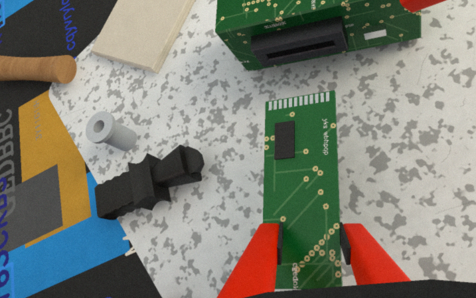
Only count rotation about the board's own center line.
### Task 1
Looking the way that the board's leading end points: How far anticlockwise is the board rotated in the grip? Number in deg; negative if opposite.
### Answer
19
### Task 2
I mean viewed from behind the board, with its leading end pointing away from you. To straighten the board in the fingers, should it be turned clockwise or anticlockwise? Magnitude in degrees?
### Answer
19° clockwise
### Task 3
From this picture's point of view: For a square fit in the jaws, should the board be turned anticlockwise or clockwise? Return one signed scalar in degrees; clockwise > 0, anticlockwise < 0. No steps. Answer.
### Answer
19
